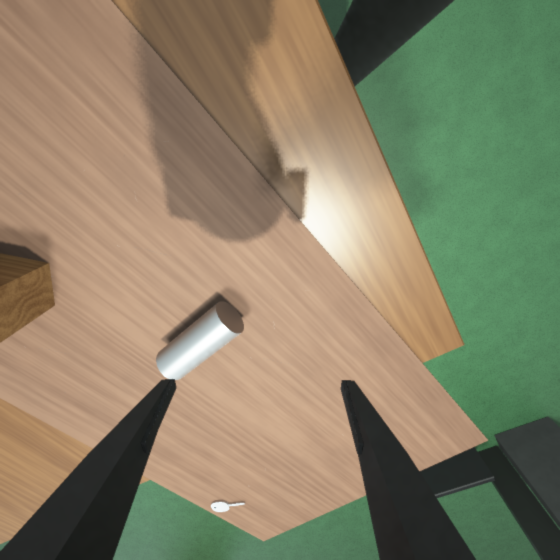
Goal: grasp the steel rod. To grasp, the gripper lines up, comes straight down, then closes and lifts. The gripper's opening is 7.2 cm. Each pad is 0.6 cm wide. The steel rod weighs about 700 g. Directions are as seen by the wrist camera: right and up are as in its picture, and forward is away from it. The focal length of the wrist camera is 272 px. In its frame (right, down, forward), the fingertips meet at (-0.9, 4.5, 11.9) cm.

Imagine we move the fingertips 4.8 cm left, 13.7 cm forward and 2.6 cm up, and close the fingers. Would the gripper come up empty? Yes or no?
Yes
